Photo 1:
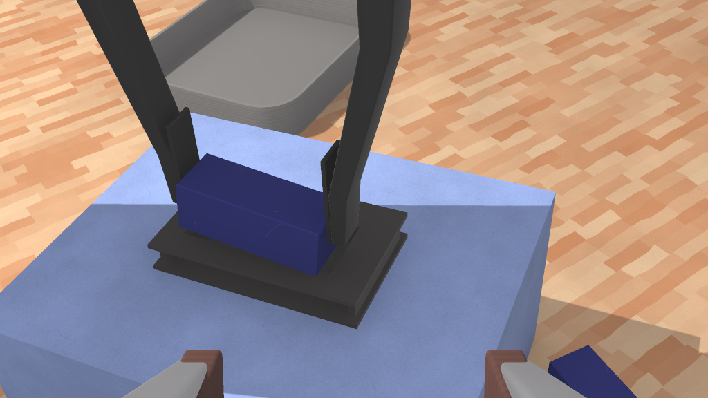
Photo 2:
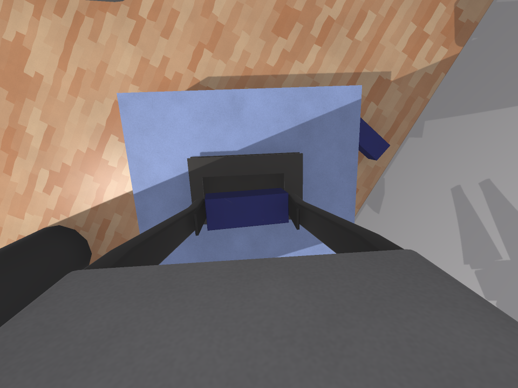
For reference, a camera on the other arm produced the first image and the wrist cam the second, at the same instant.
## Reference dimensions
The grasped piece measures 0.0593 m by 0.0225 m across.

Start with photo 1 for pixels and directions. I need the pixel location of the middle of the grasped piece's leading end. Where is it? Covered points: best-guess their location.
[259, 234]
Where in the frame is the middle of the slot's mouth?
[271, 230]
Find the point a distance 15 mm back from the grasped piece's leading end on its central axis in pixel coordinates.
[259, 205]
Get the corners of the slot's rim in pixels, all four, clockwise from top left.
[219, 191], [359, 227], [330, 273], [183, 233]
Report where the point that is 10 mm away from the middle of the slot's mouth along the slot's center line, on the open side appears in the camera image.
[268, 211]
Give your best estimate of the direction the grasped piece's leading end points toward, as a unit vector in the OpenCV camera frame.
[-0.07, 0.76, 0.65]
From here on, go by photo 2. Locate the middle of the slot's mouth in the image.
[244, 192]
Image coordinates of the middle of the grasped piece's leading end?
[244, 204]
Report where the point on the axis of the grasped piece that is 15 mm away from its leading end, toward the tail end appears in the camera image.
[247, 209]
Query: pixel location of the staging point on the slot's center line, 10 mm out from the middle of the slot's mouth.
[244, 195]
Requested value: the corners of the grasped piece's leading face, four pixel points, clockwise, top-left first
[206, 193], [280, 188], [280, 213], [208, 220]
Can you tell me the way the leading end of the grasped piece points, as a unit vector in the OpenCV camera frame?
[-0.17, -0.21, 0.96]
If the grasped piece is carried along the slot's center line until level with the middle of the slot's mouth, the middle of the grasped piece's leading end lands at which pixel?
[244, 202]
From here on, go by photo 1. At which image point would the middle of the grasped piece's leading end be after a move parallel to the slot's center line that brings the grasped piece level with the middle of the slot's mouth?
[261, 243]
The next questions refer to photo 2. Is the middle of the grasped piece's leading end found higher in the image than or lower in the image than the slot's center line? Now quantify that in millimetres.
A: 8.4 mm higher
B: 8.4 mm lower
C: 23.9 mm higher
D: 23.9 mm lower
B
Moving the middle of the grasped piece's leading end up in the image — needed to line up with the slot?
yes
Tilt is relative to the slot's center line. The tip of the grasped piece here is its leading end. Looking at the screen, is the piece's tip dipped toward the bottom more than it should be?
Yes
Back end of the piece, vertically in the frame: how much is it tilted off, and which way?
2°, up
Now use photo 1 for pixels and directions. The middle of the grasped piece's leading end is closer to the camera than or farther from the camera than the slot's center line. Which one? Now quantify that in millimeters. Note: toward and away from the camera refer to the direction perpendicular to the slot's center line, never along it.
6.9 mm closer
